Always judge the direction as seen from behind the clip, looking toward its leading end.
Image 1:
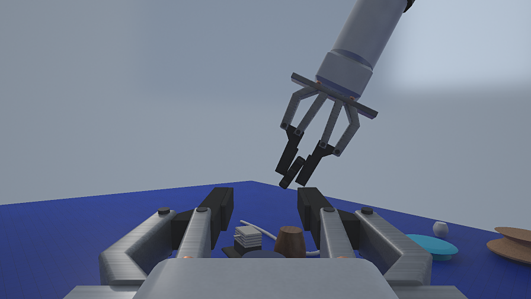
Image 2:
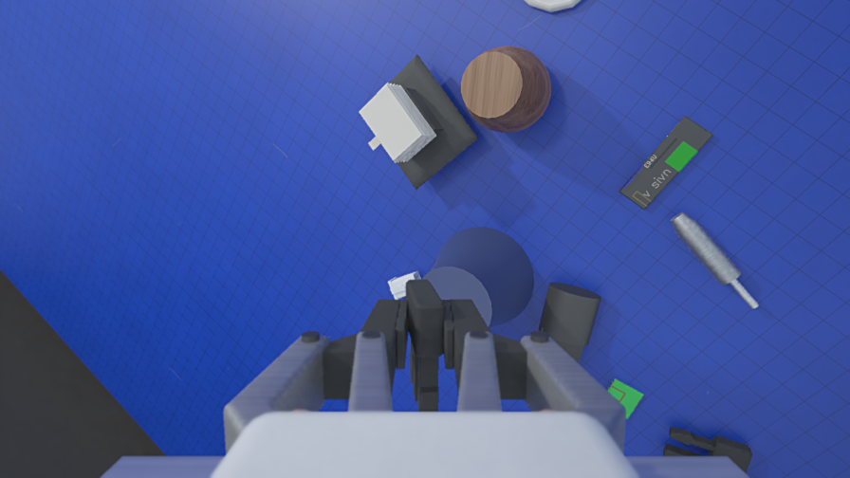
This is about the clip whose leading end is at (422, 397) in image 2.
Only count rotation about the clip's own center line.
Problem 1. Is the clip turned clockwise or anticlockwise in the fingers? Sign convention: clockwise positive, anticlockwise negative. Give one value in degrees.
-7
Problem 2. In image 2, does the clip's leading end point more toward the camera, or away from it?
Away
